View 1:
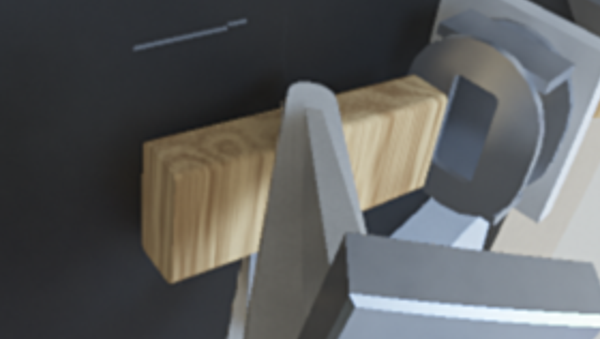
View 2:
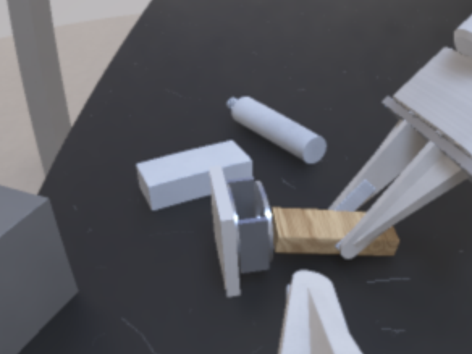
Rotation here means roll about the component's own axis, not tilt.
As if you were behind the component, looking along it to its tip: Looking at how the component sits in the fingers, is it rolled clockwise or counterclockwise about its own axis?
Counterclockwise
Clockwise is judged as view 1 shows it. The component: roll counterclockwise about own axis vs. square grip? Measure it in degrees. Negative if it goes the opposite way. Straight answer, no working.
9.9
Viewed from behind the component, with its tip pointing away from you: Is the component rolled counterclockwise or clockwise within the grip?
Counterclockwise
